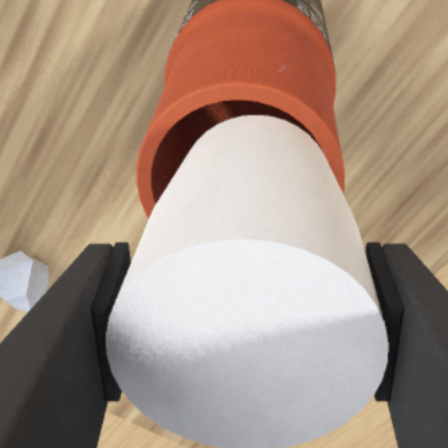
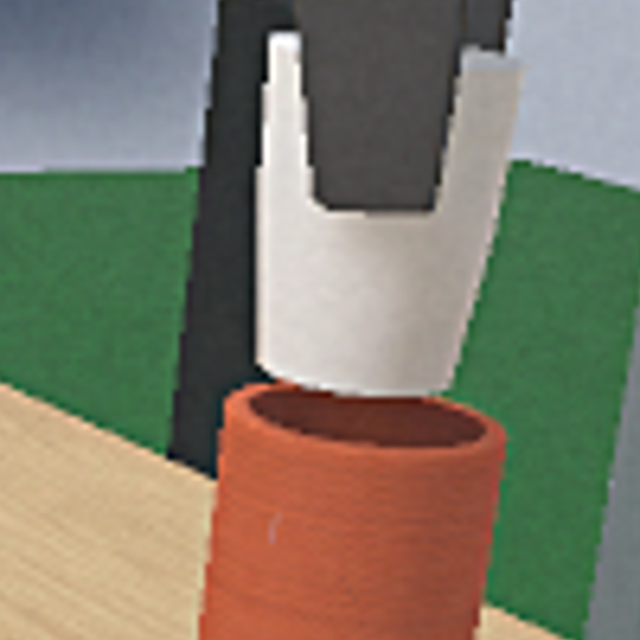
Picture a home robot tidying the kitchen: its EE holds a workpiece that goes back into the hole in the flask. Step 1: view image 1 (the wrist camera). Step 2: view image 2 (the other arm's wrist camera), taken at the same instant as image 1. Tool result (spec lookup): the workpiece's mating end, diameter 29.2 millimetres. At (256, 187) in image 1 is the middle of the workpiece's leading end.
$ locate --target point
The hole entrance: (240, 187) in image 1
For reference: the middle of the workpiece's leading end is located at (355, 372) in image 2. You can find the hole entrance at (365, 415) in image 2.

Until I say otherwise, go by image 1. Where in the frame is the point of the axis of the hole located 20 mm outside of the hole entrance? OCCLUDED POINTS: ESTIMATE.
(233, 253)
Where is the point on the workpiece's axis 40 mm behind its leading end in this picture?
(246, 356)
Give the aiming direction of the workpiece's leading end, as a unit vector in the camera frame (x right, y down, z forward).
[0.04, -0.60, 0.80]
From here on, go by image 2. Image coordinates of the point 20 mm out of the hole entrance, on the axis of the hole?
(387, 259)
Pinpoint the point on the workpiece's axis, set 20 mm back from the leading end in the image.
(375, 216)
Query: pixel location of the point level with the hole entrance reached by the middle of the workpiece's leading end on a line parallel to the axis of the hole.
(350, 407)
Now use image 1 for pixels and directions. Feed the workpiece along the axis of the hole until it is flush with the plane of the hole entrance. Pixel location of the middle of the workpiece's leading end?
(256, 174)
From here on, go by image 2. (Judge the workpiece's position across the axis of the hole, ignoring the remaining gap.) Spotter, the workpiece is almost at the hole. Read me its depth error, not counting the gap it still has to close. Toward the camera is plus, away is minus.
-3.2 mm
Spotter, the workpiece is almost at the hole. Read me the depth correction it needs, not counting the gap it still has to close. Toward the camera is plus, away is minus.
+3.2 mm
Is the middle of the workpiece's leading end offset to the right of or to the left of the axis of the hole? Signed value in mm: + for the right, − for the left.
-2.0
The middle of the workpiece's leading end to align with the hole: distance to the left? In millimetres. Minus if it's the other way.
-2.0
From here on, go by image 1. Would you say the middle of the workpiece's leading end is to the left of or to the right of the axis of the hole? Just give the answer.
Right
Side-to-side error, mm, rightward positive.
2.6 mm
